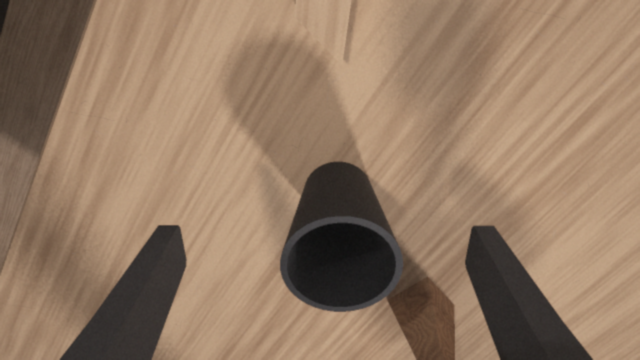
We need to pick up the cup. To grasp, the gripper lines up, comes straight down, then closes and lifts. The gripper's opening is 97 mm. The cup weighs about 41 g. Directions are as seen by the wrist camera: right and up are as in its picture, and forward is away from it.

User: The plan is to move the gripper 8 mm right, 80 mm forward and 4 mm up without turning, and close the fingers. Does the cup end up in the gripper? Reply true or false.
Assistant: true

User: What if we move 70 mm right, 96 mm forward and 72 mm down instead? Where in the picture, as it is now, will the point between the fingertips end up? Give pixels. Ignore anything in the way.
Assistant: (448, 347)

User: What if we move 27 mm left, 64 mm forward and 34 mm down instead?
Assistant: (267, 295)

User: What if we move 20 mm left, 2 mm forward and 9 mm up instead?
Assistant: (268, 217)

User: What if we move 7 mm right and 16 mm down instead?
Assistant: (345, 290)

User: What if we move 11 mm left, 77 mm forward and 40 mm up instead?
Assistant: (301, 145)

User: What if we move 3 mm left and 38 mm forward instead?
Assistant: (317, 231)

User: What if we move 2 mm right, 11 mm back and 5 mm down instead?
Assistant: (330, 265)
